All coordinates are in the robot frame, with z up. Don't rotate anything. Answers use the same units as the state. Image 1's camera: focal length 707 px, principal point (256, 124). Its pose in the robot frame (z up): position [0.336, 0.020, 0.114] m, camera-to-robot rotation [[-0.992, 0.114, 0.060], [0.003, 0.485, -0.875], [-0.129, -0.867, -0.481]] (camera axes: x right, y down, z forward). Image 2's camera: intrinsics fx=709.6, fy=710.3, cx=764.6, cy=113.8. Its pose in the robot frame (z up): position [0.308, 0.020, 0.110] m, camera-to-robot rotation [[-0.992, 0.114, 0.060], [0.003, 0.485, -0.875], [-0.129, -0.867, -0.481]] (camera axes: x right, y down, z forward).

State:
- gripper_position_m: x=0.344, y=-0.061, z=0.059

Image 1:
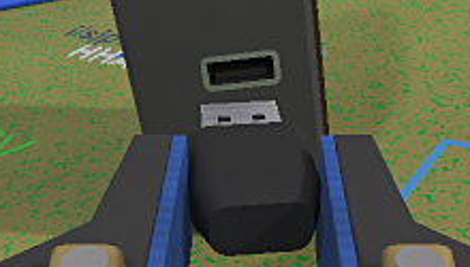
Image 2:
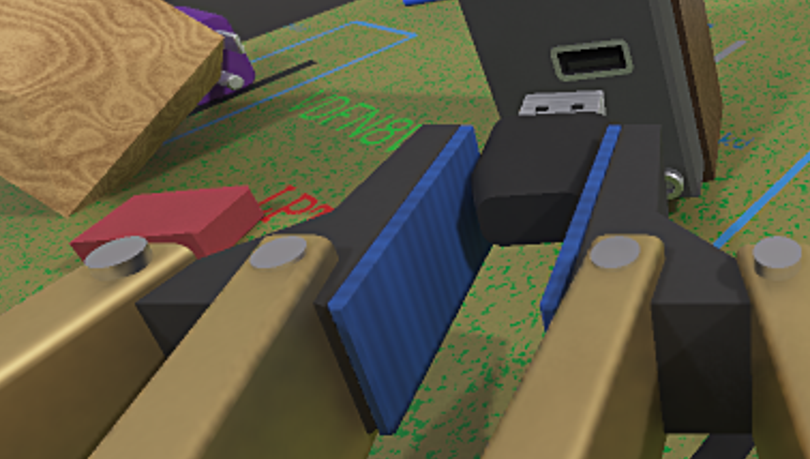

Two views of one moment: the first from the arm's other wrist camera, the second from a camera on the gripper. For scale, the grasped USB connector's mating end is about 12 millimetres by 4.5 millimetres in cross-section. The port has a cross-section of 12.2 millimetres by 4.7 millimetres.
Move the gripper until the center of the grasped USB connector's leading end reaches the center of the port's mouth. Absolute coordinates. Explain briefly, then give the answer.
Now at x=0.344, y=-0.061, z=0.059
Move by x=0.000, y=-0.018, z=-0.001
x: 0.344 + 0.000 = 0.344
y: -0.061 - 0.018 = -0.079
z: 0.059 - 0.001 = 0.058
Answer: x=0.344, y=-0.079, z=0.058
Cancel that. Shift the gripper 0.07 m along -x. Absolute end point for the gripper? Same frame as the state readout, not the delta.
x=0.274, y=-0.061, z=0.059
